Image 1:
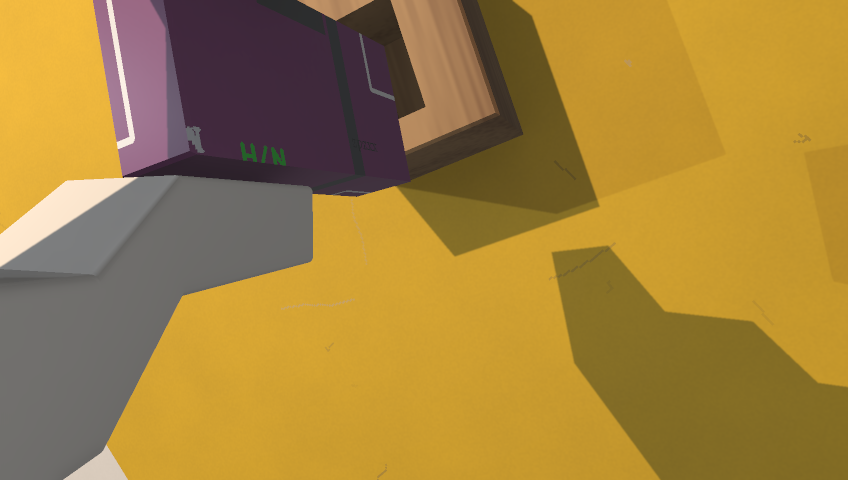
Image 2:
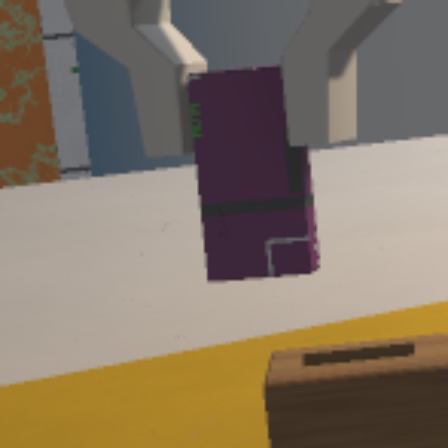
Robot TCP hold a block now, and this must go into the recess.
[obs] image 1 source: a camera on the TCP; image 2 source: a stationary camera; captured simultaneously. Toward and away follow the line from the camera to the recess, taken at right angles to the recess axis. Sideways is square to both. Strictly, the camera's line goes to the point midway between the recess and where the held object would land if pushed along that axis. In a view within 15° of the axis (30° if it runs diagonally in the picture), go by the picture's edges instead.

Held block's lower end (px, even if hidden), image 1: (371, 123)
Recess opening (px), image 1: (379, 62)
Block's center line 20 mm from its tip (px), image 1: (300, 102)
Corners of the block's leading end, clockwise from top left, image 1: (335, 69), (383, 50), (409, 179), (359, 193)
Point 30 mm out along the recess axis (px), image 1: (302, 13)
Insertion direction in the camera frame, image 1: [0.36, -0.01, 0.93]
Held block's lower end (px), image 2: (264, 275)
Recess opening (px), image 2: (357, 354)
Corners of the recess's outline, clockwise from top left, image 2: (302, 354), (414, 342), (414, 355), (299, 367)
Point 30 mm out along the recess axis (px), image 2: (344, 227)
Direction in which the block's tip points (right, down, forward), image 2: [0.09, 0.99, 0.08]
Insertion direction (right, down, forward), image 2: [0.08, 0.98, 0.17]
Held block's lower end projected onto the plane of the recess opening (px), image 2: (275, 365)
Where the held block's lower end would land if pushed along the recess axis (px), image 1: (415, 141)
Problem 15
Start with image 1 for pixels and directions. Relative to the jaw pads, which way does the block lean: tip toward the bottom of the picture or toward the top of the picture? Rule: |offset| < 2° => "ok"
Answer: ok
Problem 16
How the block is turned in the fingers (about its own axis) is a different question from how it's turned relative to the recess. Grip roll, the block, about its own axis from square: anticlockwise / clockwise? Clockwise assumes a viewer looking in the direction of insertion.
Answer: Anticlockwise
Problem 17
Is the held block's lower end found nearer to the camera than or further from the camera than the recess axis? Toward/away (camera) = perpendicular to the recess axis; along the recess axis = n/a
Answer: Nearer
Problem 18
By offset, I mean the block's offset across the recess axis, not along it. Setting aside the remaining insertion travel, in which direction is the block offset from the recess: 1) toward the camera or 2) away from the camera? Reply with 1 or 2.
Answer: 1
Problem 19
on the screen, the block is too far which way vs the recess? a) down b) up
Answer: a
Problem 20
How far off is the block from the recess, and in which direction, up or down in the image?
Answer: 11 mm down
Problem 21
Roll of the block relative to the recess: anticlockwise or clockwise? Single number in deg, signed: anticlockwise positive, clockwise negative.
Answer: -7.1
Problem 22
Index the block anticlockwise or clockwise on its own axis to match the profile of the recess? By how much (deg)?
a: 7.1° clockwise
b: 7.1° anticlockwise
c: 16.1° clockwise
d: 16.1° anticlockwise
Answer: b
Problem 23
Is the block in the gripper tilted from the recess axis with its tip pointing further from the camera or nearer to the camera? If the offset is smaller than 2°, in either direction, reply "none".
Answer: Nearer
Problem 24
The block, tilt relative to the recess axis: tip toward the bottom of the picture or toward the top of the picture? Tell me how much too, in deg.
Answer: 3.9° up
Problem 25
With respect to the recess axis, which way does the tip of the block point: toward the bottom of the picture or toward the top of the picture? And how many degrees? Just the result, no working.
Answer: 3.9° up
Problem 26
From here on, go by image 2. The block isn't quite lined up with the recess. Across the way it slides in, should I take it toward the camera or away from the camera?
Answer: away
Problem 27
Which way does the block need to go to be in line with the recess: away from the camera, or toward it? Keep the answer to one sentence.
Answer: It needs to go away from the camera.
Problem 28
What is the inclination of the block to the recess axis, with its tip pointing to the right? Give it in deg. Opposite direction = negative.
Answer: -0.6
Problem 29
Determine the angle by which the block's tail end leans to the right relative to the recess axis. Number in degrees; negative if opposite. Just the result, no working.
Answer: +0.6
